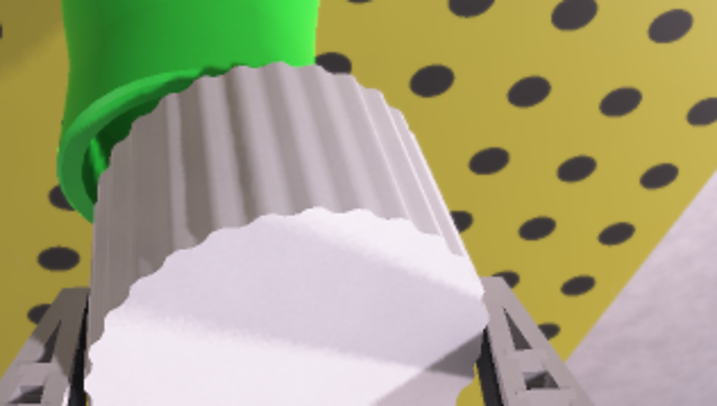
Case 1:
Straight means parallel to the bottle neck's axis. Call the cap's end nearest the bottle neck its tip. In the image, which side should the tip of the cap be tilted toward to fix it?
Right

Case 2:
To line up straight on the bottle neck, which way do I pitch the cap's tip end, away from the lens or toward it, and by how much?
Toward the lens, 10°

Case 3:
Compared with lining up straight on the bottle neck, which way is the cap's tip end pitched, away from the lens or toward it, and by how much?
Away from the lens, 10°

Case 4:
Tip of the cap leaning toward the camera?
No

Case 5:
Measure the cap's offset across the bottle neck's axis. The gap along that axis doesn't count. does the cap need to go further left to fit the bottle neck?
yes
